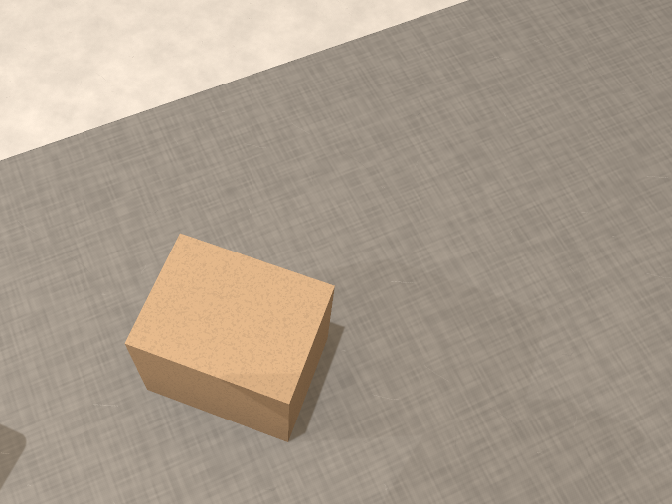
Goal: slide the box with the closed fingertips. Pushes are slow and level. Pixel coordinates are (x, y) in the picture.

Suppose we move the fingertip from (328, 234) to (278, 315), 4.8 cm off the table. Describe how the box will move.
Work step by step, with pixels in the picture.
In the picture, it goes mostly down.
The center of mass is at (235, 340). Projected to the push's height, it's at (233, 326).
The push's line passes right of the center of mass.
Pushing down, right of the center of mass, turns it clockwise.
Answer: It slides, and turns clockwise by about 15° (seen from above).
